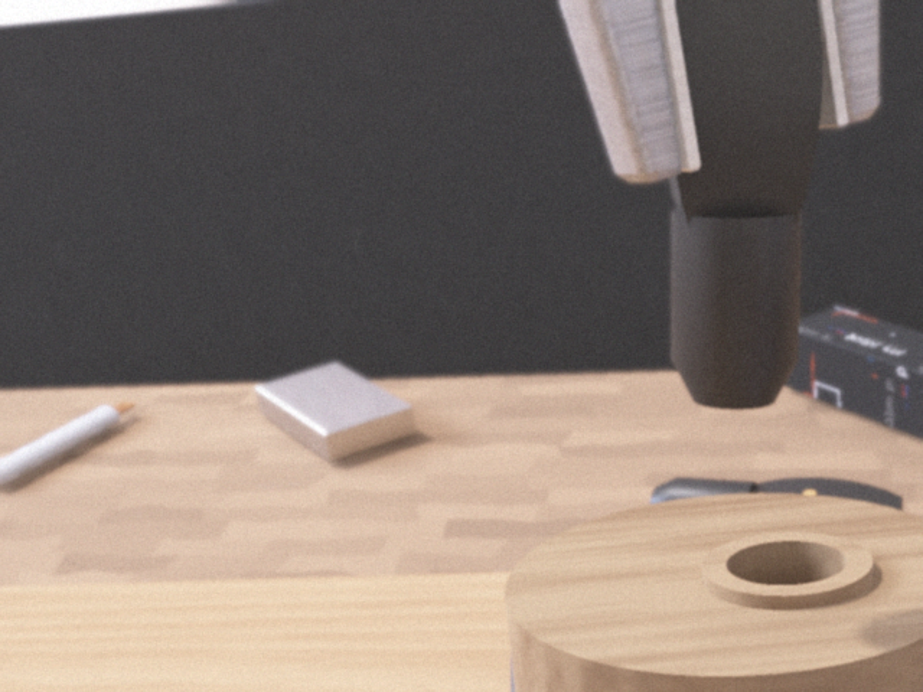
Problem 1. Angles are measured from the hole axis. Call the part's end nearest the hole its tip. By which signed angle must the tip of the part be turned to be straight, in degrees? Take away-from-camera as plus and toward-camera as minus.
+2°
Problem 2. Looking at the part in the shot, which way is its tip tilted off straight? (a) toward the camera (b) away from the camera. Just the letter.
a
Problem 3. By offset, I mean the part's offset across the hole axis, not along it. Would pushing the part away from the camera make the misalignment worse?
No
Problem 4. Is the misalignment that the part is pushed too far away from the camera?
No
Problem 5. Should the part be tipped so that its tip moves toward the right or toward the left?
Its tip should move toward the right.
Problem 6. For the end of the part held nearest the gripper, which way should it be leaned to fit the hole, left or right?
left
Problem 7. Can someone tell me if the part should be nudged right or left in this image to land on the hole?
It should be nudged right.
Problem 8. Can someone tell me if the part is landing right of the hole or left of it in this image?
It's landing left of it.
